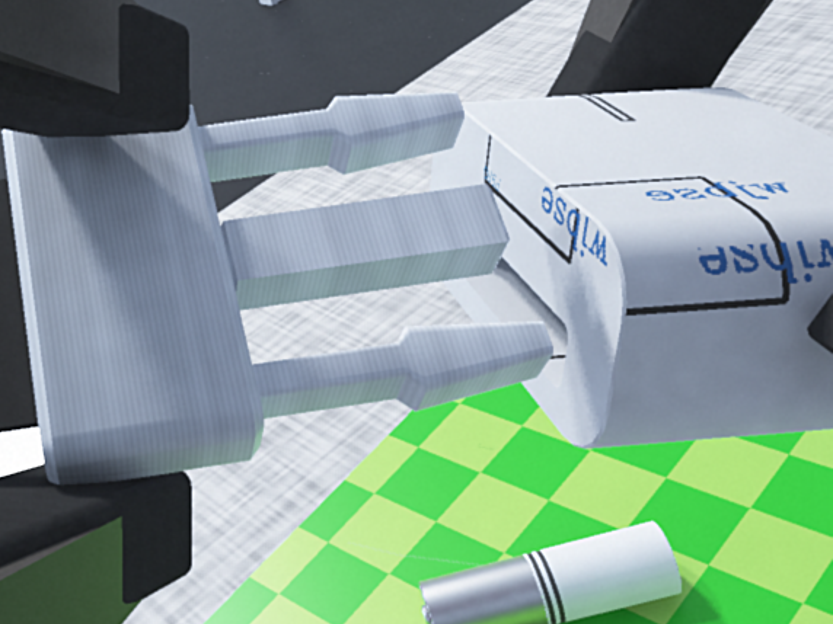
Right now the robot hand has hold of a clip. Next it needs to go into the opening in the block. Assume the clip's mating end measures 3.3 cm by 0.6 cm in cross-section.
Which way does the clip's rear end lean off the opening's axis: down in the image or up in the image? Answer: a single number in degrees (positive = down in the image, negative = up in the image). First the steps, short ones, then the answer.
Leading end at (494, 228)
30 mm back along its center line: (187, 272)
If it were straight, that would be at (185, 248)
The difference has a component of 23.7 px down in the image
At about 10.54 px/mm, that's 23.7 / 10.54 = 2.2 mm
Its rear end leans asin(2.2 / 30) = 4° that way, so its leading end points up in the image
So: +4

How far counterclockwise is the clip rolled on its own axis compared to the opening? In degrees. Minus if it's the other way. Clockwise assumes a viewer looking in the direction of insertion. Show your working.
Across its leading end, its midline runs from (449, 107) to (544, 366)
Matched to the opening, that would run from (439, 175) to (564, 296)
So it's rolled about 34° clockwise
So: -34

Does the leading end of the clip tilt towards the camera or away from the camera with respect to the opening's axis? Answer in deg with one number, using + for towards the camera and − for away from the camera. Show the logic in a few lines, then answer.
If it were straight, the clip would be seen about 68° from end-on
It's seen about 69° from end-on
Its rear end leans 69 - 68 = 1° away from the camera, so its leading end points towards the camera
So: +1

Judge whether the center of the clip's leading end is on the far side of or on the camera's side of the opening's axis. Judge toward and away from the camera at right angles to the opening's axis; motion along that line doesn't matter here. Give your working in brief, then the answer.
Leading end at (494, 228), opening at (499, 286)
Gap along the axis ≈ 7.7 mm
Pushed straight in, it lands at (571, 223)
Its miss has a component of 76.4 px towards the camera
Scale that way ≈ 4.01 px/mm
Offset = 76.4 / 4.01 = 19.1 mm
So: camera's side

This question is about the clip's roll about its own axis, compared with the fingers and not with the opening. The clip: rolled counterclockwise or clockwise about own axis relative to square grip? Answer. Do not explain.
counterclockwise

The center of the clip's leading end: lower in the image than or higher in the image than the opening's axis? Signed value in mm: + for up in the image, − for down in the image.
+6.1

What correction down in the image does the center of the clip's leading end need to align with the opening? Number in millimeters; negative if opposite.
+6.1

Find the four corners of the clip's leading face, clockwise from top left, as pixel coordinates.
(456, 89), (555, 351), (535, 380), (443, 125)

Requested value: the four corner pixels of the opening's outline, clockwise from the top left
(450, 201), (570, 329), (560, 393), (444, 254)

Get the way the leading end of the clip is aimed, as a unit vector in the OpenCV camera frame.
[0.99, -0.14, 0.06]

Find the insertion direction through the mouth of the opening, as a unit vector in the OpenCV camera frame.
[1.00, -0.07, 0.07]

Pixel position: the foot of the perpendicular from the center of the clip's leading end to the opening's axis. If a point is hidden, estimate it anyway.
(432, 291)
